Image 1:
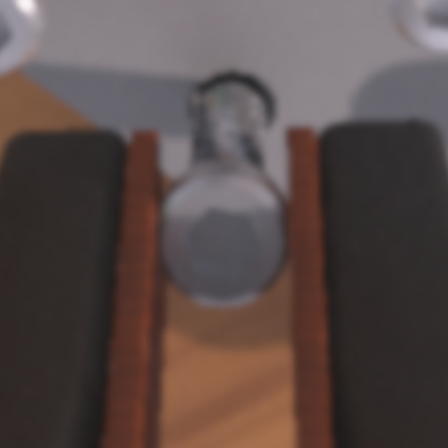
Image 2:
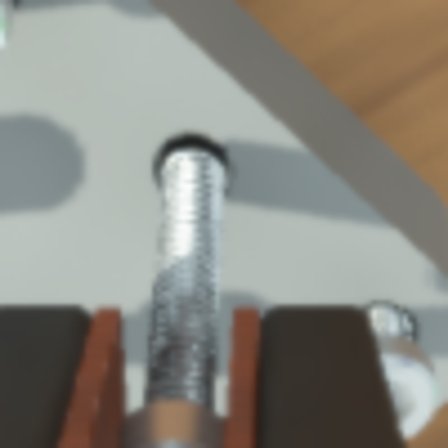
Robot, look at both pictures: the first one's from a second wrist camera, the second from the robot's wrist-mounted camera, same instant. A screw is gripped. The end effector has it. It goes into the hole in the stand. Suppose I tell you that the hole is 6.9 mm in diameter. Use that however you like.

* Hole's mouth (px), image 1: (232, 108)
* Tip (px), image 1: (230, 116)
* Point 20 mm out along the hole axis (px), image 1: (230, 252)
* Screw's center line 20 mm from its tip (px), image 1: (226, 178)
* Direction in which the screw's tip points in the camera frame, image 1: [-0.02, -0.24, 0.97]
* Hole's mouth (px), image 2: (193, 170)
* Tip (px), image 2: (194, 173)
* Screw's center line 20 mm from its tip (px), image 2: (184, 329)
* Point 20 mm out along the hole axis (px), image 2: (180, 254)
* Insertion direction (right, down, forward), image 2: [-0.02, -0.54, 0.84]
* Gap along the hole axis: 0.001 m
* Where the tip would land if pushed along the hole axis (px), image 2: (194, 169)
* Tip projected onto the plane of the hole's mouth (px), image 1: (230, 109)
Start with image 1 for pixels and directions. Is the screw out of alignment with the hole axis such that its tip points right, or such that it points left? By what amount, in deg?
1° right
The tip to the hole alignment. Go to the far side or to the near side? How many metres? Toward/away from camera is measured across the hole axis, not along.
0.000 m
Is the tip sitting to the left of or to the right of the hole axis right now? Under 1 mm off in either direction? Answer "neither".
neither
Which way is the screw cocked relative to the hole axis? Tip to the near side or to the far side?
Far side
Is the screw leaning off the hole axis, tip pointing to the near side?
No
